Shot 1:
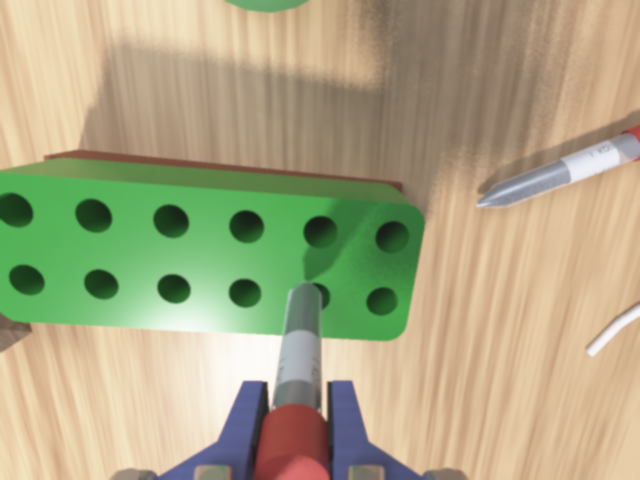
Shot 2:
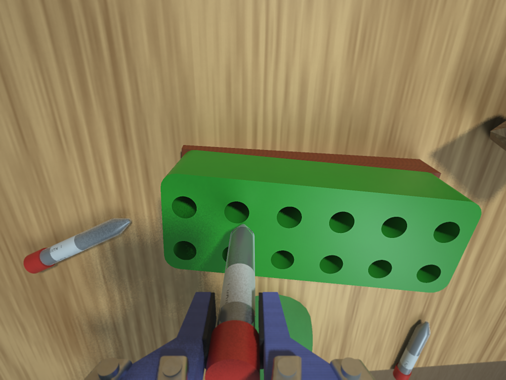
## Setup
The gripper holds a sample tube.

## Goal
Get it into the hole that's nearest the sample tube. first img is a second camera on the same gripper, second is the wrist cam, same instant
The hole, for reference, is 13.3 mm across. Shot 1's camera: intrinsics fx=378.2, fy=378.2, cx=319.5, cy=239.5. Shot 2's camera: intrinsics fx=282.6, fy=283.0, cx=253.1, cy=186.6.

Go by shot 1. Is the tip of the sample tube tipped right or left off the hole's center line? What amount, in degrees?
Right, 2°
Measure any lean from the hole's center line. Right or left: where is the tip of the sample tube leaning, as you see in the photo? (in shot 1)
right
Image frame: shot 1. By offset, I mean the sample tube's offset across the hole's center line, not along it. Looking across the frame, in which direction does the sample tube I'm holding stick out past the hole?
To the left.
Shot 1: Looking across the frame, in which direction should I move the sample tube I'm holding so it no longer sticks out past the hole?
To the right.
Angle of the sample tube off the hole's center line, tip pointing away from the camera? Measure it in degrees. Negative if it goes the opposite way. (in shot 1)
-2
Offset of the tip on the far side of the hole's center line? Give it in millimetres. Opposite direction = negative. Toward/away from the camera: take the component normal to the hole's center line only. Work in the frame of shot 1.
-7
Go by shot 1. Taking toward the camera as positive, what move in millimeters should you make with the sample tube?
-7 mm
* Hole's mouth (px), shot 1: (314,297)
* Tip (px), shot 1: (305,283)
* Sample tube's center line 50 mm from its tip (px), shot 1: (299,371)
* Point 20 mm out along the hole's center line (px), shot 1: (315,324)
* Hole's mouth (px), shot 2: (236,212)
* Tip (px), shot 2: (243,226)
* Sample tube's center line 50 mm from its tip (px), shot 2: (238,294)
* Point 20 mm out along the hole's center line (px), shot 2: (232,233)
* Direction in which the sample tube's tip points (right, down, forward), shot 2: [0.00, -0.37, 0.93]
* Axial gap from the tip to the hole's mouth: 2 mm
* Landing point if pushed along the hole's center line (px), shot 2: (243,224)
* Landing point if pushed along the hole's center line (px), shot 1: (305,281)
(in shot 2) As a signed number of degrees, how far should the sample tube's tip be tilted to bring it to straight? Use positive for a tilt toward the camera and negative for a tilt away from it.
+3°
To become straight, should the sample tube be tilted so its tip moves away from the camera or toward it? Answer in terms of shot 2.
It should be tilted so its tip moves toward the camera.
